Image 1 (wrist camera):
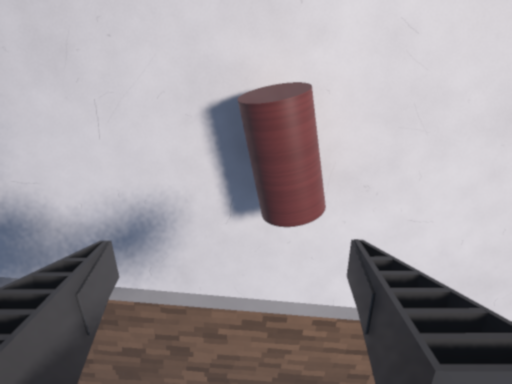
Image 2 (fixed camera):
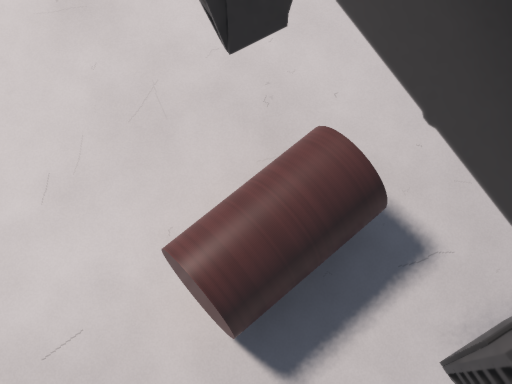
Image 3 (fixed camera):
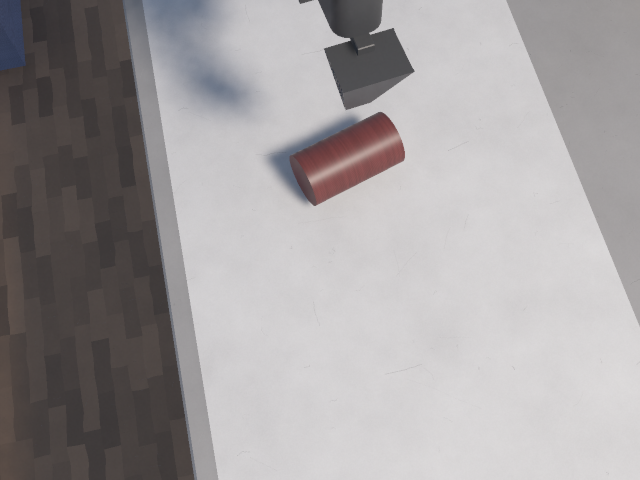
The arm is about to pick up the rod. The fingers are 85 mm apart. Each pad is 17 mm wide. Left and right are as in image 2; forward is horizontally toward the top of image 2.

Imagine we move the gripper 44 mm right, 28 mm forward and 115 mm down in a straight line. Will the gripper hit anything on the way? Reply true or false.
true
